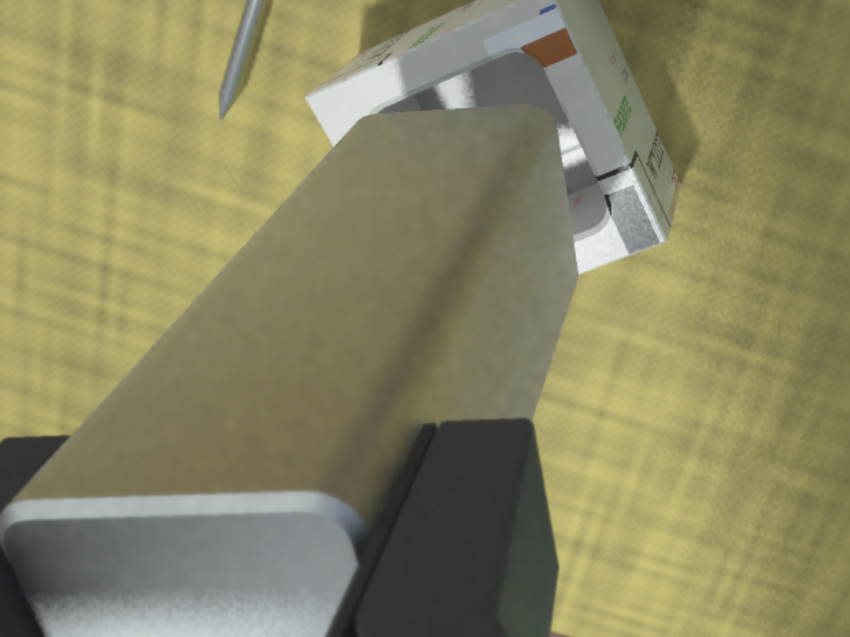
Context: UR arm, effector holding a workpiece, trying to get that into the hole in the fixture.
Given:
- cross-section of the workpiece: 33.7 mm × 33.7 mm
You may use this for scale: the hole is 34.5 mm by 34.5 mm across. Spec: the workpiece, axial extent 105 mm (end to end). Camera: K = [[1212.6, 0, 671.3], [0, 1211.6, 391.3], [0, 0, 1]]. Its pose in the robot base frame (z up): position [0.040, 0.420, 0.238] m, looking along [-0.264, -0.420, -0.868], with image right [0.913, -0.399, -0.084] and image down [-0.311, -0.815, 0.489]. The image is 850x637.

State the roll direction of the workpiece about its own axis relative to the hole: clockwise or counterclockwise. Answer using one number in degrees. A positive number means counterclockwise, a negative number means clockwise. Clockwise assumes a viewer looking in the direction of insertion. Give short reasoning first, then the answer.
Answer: Across its leading end, its midline runs from (377, 211) to (562, 200)
Matched to the hole, that would run from (388, 238) to (553, 172)
So it's rolled about 18° clockwise
Final answer: -18
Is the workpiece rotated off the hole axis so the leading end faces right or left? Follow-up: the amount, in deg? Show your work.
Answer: Leading end at (469, 206)
50 mm back along its center line: (384, 354)
If it were straight, that would be at (380, 343)
The difference has a component of 3.2 px right
At about 7.57 px/mm, that's 3.2 / 7.57 = 0.4 mm
Its rear end leans asin(0.4 / 50) = 0° that way
Final answer: 0°
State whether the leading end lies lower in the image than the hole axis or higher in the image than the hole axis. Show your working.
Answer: Leading end at (469, 206), hole at (488, 171)
Gap along the axis ≈ 20.9 mm
Pushed straight in, it lands at (495, 164)
Its miss has a component of 6.3 px toward the top of the picture
Scale that way ≈ 5.35 px/mm
Offset = 6.3 / 5.35 = 1.2 mm
Final answer: higher
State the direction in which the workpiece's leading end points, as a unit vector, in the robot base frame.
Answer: [0.01, 0.03, -1.00]
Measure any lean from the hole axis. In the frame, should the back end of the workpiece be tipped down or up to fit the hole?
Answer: up
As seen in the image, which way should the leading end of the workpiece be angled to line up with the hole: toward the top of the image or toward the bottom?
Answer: bottom
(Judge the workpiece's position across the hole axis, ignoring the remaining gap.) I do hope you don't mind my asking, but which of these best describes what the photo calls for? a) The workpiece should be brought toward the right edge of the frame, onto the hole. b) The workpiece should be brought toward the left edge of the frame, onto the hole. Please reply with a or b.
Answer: b
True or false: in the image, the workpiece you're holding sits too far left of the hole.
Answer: False
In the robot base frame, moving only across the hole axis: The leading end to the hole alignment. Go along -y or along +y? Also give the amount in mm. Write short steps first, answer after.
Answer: Move right ≈ -1.3 mm, along [0.92, -0.40, 0.00]
Move toward the bottom of the picture ≈ 1.2 mm, along [-0.40, -0.92, 0.00]
y: -1.3 × -0.4 + 1.2 × -0.92 = -0.6 mm
Final answer: 0.6 mm -y
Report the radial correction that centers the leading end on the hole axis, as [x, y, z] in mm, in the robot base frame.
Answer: [-1.7, -0.5, 0.0]
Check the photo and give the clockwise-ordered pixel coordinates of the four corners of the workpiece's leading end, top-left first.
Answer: (356, 120), (548, 107), (574, 286), (396, 295)
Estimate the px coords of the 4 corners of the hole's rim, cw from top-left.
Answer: (359, 119), (530, 44), (615, 221), (451, 284)
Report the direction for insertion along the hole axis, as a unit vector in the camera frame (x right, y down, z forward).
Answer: [0.08, -0.49, 0.87]
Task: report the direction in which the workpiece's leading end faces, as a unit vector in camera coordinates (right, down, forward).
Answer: [0.08, -0.52, 0.85]
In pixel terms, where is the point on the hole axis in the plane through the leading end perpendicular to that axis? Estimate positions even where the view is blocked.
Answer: (461, 212)
